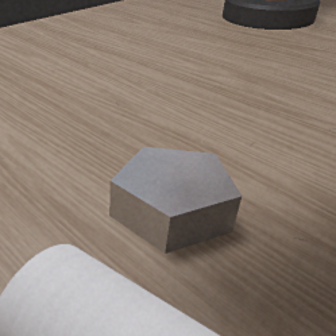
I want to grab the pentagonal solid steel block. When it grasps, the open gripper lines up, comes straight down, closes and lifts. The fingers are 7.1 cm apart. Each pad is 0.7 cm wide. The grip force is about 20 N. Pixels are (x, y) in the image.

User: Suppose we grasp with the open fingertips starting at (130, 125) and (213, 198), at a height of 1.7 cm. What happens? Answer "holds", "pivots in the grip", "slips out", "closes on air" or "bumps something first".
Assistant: bumps something first
